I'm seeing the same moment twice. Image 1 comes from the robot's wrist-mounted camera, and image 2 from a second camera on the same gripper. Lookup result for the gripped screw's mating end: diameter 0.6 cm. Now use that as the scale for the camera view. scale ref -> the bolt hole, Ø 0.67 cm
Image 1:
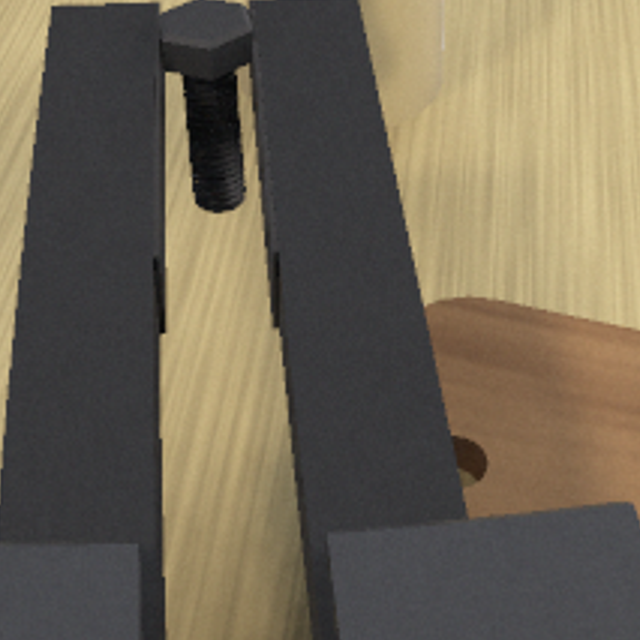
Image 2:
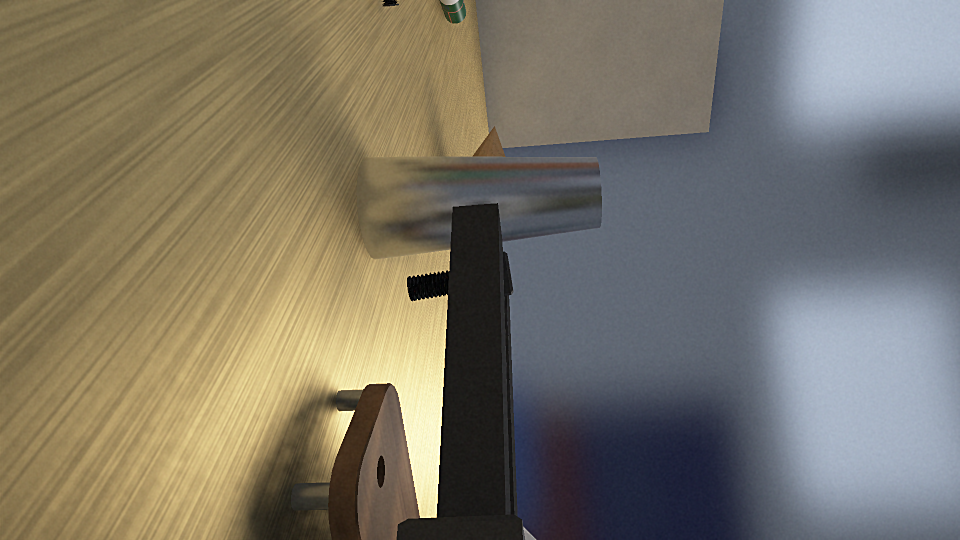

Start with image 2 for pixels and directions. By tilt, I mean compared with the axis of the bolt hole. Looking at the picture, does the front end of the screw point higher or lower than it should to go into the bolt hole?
lower
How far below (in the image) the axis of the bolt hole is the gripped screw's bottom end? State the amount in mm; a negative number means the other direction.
-39.6
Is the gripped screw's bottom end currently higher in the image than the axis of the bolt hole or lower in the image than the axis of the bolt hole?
Higher
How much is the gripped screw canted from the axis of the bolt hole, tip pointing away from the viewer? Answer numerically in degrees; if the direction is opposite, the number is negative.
-1.1
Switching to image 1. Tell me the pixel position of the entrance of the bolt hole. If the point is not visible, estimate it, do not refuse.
[454, 462]
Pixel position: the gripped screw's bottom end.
[220, 198]
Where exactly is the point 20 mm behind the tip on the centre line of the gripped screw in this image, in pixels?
[206, 44]
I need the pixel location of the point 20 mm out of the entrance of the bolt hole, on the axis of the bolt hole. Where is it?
[472, 328]
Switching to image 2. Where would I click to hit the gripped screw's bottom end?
[409, 288]
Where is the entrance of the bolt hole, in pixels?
[381, 471]
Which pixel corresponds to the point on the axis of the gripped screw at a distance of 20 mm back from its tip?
[496, 275]
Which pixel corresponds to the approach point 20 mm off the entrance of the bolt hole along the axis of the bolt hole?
[472, 468]
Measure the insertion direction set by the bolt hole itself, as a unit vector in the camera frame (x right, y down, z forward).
[-0.99, 0.06, 0.09]
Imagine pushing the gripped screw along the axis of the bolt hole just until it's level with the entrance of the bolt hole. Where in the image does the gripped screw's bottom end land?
[378, 290]
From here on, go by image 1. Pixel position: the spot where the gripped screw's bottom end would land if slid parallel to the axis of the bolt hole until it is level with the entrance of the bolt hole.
[222, 244]
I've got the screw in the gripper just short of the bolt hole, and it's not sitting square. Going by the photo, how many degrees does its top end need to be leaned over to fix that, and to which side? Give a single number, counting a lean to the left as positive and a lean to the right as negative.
-2.8°
